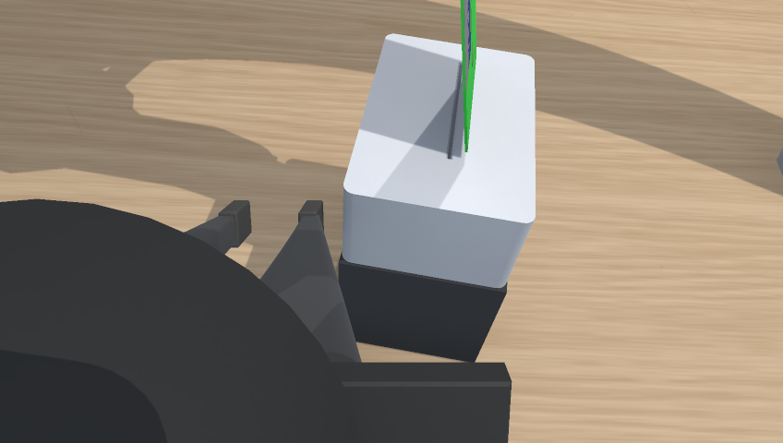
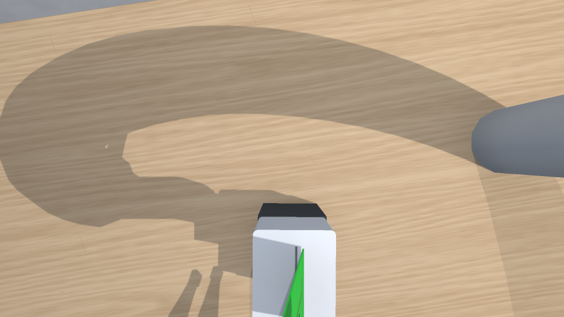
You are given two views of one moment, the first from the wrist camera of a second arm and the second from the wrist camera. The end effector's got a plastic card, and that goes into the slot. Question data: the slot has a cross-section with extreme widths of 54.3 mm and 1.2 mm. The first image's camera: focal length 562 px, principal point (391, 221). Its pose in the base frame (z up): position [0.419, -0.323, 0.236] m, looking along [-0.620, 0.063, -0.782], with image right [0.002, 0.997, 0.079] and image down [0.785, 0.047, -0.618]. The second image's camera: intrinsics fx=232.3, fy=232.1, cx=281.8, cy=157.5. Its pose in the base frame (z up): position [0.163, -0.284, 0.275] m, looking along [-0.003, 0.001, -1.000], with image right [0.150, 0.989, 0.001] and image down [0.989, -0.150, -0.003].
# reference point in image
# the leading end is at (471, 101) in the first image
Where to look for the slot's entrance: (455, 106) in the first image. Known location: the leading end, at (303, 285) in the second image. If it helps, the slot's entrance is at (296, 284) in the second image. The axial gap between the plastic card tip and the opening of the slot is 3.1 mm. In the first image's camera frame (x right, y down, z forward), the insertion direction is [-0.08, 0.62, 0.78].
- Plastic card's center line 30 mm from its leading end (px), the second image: (297, 312)
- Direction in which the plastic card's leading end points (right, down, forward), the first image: [0.12, 0.64, 0.76]
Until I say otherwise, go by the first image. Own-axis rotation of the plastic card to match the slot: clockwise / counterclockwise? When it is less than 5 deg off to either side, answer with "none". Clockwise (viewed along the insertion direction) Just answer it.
none
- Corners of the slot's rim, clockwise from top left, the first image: (459, 64), (462, 65), (451, 156), (447, 155)
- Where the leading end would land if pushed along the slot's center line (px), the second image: (302, 283)
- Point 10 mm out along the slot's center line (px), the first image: (460, 84)
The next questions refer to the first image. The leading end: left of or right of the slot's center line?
Right
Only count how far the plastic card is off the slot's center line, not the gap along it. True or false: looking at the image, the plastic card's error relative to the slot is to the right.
True
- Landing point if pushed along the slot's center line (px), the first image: (469, 108)
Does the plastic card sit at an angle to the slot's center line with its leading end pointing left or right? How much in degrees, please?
Right, 12 deg
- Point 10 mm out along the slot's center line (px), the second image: (296, 291)
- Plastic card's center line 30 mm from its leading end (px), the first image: (469, 27)
